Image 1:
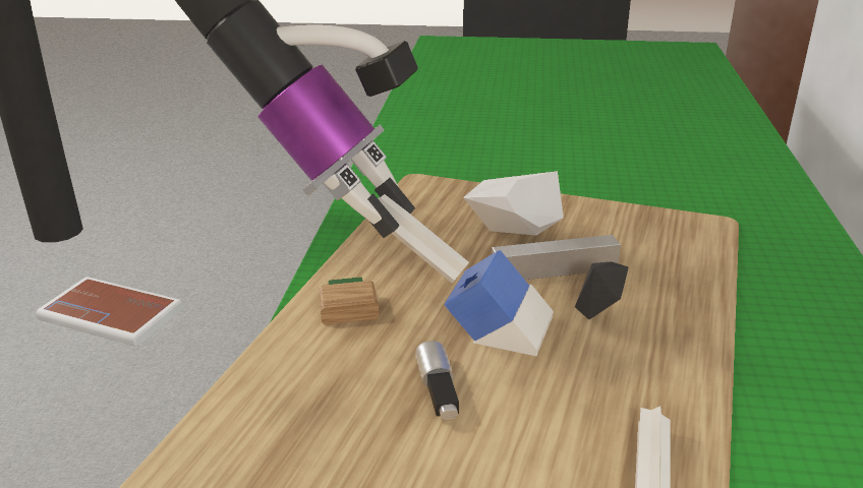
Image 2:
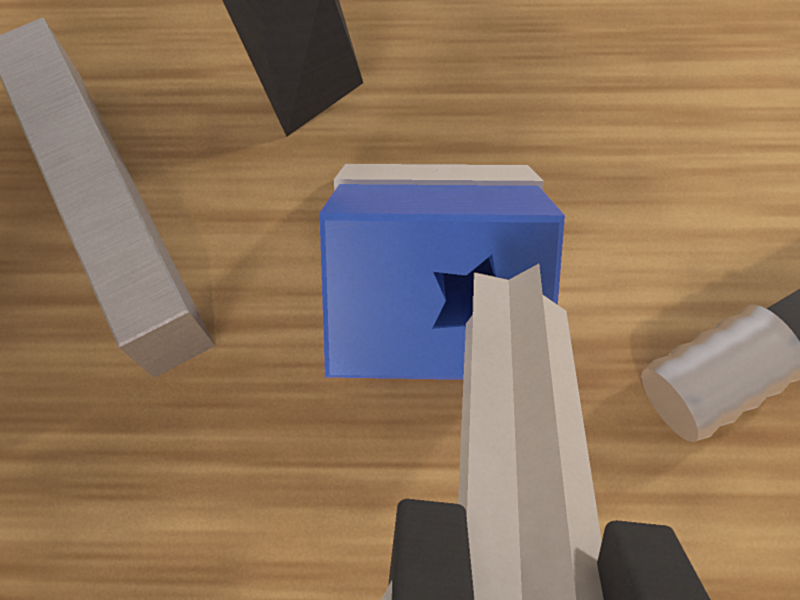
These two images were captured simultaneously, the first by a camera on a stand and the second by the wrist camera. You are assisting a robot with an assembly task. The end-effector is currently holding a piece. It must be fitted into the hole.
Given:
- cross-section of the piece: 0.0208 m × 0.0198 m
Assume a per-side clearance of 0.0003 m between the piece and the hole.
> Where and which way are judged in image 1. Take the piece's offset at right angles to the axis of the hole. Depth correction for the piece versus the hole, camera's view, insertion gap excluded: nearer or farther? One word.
farther
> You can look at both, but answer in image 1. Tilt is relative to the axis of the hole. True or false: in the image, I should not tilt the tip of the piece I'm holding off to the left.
False
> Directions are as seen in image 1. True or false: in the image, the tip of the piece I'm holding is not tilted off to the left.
True
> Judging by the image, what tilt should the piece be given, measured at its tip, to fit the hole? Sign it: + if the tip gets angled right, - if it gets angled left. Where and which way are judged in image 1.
-11°
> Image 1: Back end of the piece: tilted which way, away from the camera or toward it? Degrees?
Away from the camera, 12°
